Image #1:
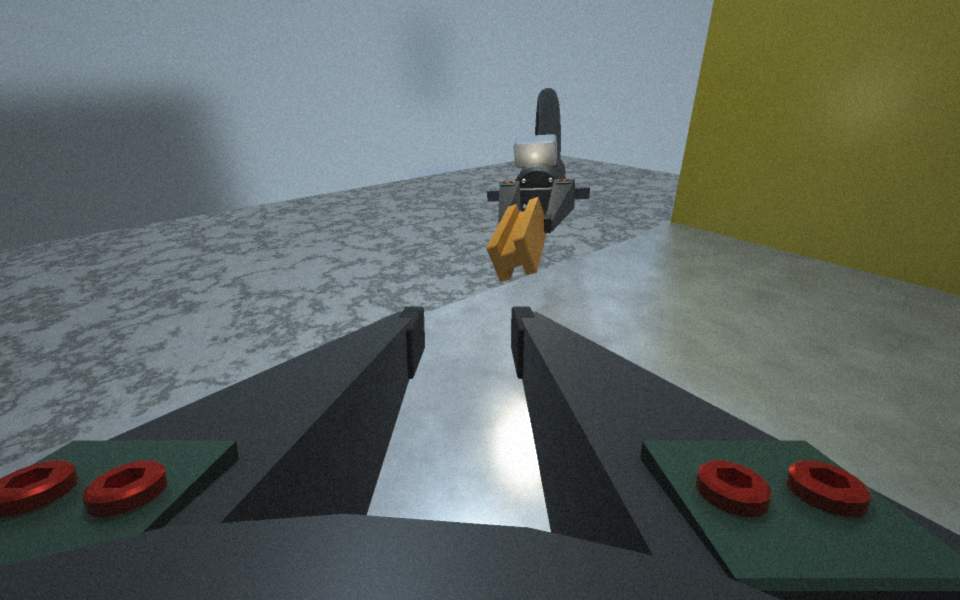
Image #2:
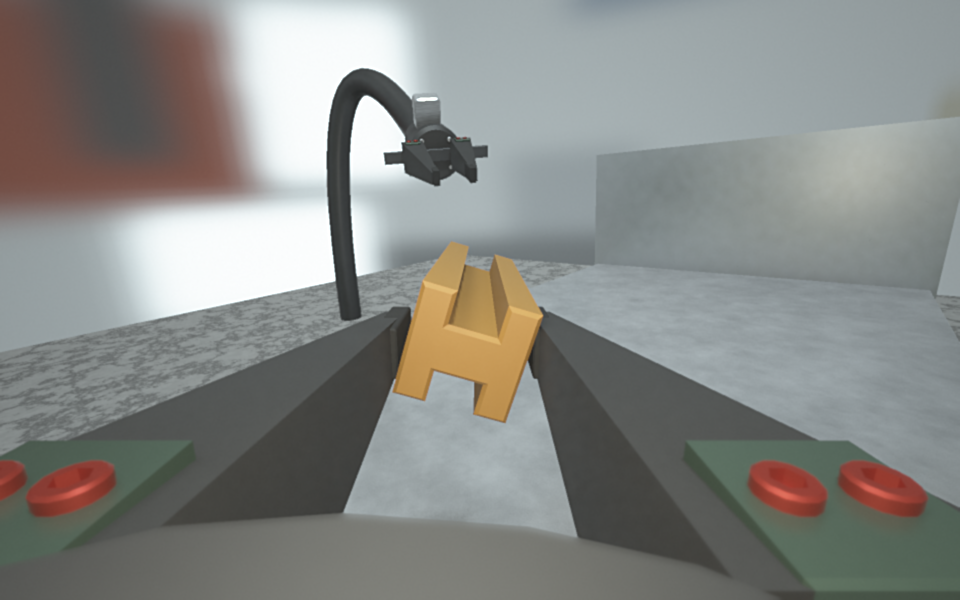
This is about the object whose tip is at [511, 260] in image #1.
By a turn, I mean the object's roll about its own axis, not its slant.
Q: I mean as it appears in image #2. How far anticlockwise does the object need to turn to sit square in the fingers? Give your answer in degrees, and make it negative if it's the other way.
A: 16.8
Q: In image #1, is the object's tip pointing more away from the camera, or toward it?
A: Toward
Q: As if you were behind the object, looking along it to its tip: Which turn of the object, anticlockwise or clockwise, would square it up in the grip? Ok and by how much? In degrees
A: 16.8° anticlockwise
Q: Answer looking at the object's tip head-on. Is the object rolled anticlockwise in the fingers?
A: Yes
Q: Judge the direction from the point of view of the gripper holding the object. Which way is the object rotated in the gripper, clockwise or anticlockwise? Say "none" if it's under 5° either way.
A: Clockwise
